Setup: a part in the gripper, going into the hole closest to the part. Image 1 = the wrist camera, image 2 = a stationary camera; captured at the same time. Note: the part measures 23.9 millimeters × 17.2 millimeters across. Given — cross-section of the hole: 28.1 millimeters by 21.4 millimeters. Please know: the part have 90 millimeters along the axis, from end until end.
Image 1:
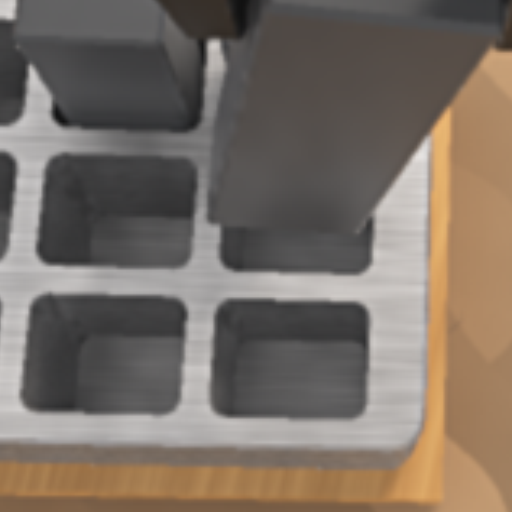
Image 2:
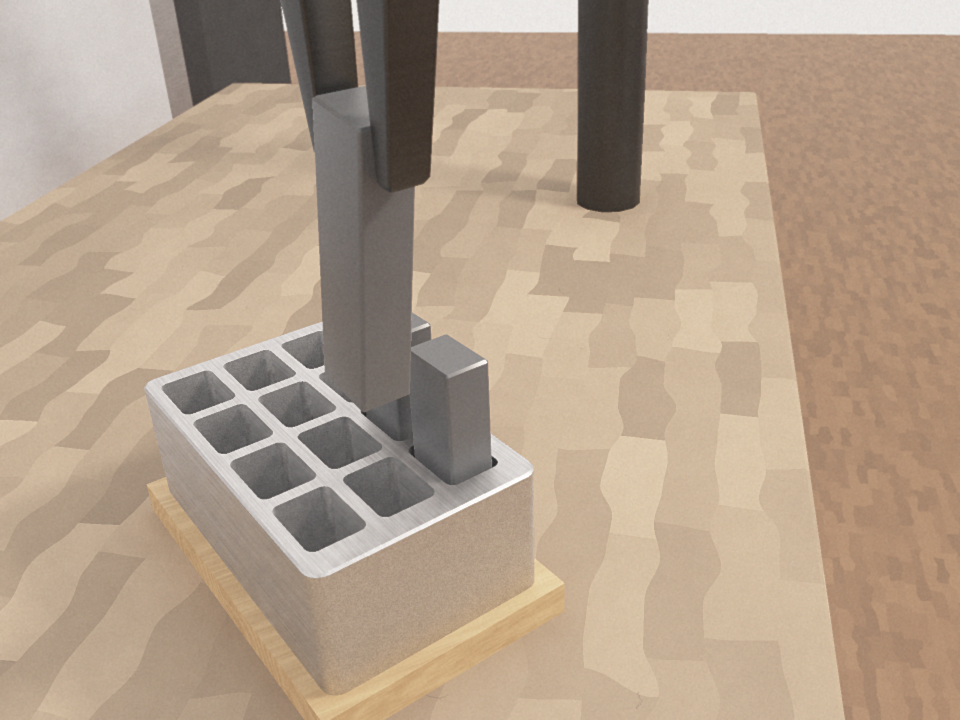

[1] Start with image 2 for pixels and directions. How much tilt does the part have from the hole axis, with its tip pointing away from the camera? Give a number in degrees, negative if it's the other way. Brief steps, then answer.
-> If it were straight, the part would be seen about 59° from end-on
It's seen about 51° from end-on
Its back end leans 59 - 51 = 8° nearer to the camera, so its tip points further from the camera
So: 8
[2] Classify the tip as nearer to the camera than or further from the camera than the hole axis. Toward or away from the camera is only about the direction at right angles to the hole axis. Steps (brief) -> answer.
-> Image 2: tip at (366, 384), hole at (388, 485)
Image 1: tip at (286, 178), hole at (298, 216)
Let g be the gap along the axis, d the offset away from image 2's camera, and s the offset to the right in image 2
s ≈ -3.3 mm
In image 2 it looks 31.7 mm out along the axis: 0.8 g + 0.6 d = 31.7
In image 1 it looks -0.7 mm across the axis (right is positive): -0.76 d + 0.65 s = -0.7
Solving: g = 41.1 mm, d = -1.9 mm
So: Nearer
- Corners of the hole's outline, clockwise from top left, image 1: (225, 158), (376, 163), (372, 275), (217, 271)
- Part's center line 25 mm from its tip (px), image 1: (306, 131)
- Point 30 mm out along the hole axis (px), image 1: (290, 173)
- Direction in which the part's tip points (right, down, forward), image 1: [-0.23, 0.29, 0.93]
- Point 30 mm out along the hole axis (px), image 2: (380, 409)
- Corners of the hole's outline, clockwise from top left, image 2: (339, 478), (393, 454), (438, 493), (383, 520)
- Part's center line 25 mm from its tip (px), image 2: (366, 317)
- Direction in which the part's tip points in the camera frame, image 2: [-0.06, 0.79, 0.61]
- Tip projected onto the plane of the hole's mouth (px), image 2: (378, 490)
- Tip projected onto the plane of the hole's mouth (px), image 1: (297, 236)
